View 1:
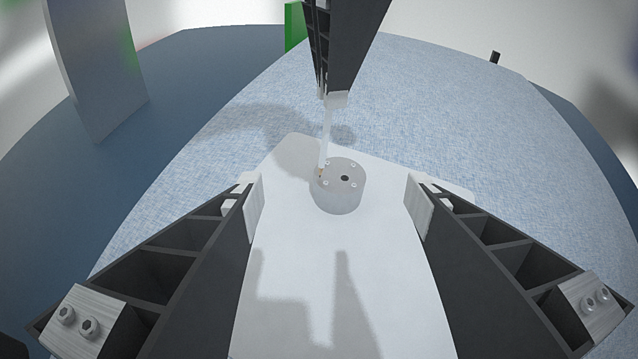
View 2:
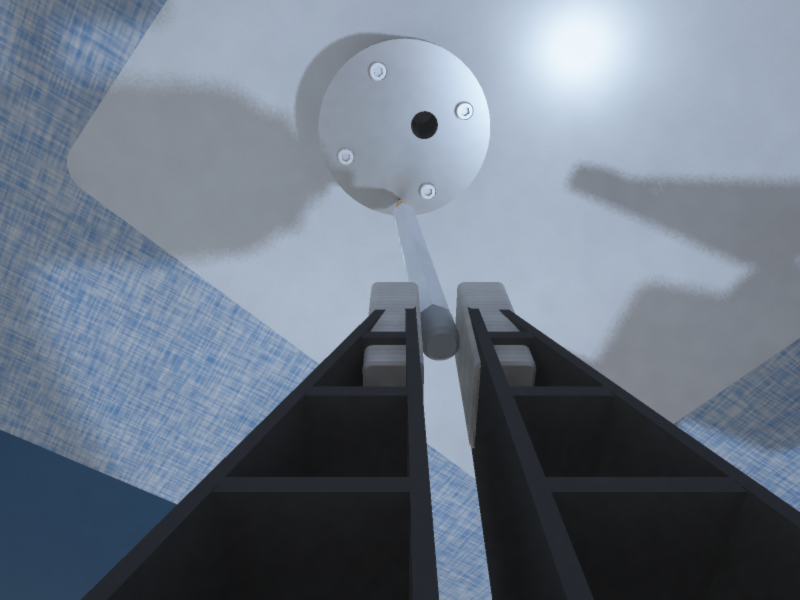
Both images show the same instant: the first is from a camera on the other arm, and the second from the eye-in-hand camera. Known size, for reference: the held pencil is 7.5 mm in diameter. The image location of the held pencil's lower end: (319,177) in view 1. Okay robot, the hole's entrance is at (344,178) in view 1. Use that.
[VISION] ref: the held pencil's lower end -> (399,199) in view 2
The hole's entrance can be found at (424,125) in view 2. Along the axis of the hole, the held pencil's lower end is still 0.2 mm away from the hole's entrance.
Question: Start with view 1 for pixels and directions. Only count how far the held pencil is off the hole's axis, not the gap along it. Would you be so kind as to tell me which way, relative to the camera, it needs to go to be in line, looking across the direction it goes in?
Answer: Away from the camera
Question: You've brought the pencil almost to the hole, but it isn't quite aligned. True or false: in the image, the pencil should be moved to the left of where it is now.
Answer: False
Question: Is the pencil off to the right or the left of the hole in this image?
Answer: The left
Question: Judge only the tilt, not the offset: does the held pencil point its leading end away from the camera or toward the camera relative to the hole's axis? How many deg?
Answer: 3 deg away
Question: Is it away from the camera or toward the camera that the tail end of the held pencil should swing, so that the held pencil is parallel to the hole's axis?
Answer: Away
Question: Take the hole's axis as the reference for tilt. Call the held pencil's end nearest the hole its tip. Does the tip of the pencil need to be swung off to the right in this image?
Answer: Yes.
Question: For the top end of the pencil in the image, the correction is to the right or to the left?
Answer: left
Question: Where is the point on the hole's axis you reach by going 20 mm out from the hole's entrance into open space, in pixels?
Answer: (346,164)
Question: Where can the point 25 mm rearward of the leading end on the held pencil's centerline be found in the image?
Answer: (322,161)
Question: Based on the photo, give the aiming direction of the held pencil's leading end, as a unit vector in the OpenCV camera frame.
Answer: [-0.09, 0.64, 0.76]
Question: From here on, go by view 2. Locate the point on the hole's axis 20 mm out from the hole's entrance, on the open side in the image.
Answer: (427,136)
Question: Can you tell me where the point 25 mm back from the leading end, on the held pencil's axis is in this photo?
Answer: (405,219)
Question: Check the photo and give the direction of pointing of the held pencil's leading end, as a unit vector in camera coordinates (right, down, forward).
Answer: [-0.08, -0.43, 0.90]
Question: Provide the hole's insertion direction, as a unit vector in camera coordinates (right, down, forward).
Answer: [0.00, -0.45, 0.89]
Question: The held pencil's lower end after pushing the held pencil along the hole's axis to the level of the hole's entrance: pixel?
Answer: (399,199)
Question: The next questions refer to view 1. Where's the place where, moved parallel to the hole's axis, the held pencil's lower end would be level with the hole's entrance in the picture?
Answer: (319,177)
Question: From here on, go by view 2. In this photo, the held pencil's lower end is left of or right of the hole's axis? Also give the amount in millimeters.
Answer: 8.4 mm left
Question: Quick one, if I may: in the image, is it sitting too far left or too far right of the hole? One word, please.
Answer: left
